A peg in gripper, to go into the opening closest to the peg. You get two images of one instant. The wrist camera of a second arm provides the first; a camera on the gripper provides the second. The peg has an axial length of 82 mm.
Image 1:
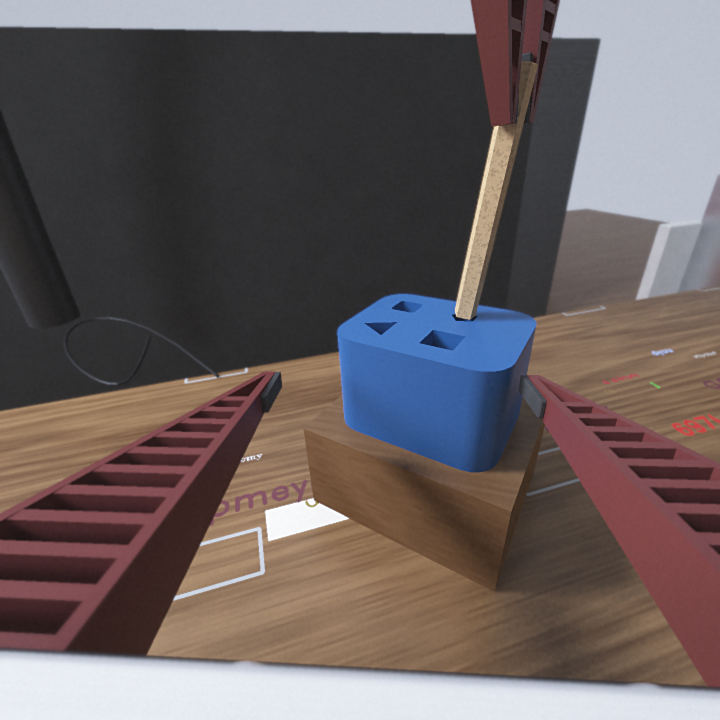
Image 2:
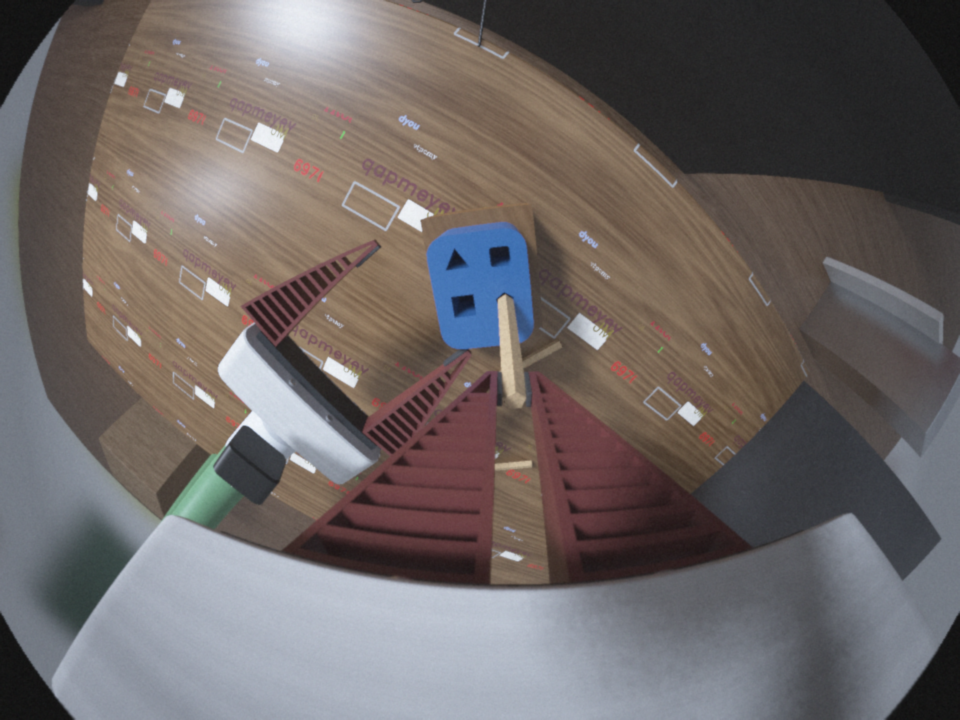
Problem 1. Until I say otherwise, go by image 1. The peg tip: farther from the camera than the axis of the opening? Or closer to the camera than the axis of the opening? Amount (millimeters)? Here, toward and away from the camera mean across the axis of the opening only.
0.0 mm
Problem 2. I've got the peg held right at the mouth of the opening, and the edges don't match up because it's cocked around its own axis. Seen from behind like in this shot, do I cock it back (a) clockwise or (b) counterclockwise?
b
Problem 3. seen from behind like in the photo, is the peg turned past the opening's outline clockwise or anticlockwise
clockwise
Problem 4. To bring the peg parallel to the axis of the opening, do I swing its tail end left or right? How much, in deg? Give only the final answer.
left, 6.9°
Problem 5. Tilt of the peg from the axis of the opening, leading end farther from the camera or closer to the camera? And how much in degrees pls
farther, 2.0°
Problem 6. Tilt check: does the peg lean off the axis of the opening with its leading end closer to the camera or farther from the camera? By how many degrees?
farther, 2.0°
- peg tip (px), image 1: (464, 315)
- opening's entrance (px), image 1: (464, 316)
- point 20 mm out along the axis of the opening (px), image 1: (469, 267)
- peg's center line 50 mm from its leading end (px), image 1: (495, 180)
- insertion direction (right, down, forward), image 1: [0.04, 0.87, 0.49]
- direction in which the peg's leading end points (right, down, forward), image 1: [-0.06, 0.84, 0.54]
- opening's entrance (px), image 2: (505, 301)
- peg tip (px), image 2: (505, 301)
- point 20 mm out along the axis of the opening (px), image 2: (506, 313)
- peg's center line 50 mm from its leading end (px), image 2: (510, 351)
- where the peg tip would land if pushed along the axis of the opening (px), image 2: (505, 301)
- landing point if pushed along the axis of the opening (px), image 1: (464, 316)
